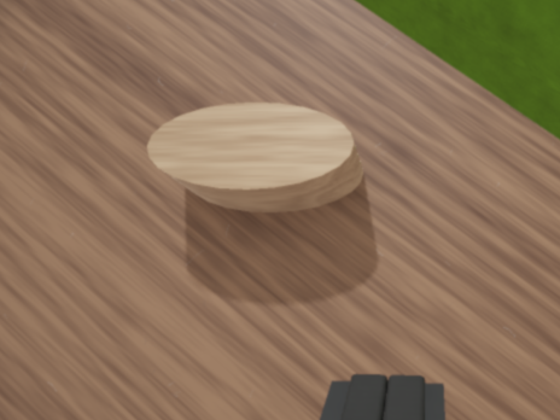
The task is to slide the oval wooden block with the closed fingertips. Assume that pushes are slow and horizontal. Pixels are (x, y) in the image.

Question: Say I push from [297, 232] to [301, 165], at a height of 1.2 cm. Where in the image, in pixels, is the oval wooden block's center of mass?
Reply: [262, 160]

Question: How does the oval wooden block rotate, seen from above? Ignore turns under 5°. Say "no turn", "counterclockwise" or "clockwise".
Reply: counterclockwise
